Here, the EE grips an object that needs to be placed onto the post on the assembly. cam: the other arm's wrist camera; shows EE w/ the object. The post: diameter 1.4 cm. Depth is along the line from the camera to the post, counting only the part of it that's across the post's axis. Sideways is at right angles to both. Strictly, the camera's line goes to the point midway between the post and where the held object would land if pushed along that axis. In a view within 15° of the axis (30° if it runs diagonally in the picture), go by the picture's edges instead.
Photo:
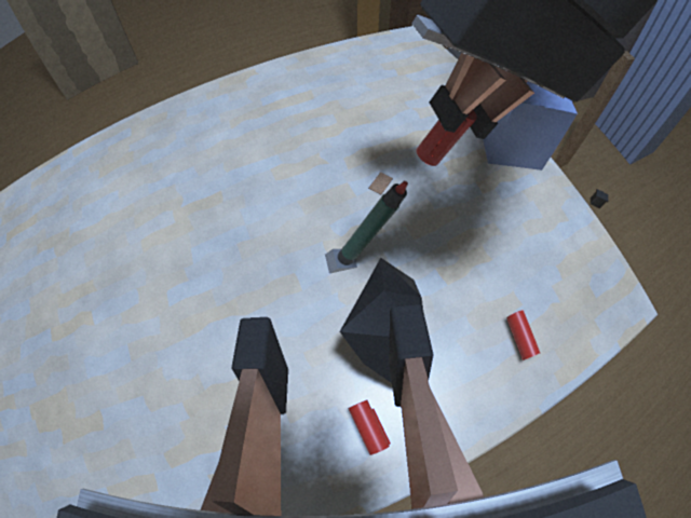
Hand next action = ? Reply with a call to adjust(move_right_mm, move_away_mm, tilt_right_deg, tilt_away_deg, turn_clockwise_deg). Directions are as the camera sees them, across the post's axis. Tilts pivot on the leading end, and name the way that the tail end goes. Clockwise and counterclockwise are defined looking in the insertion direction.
adjust(-0.2, 0.1, 0, 0, 0)
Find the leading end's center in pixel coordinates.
(427, 156)
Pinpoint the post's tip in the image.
(405, 182)
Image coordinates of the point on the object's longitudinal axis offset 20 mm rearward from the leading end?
(444, 135)
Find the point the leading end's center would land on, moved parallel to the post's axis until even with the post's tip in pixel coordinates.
(405, 183)
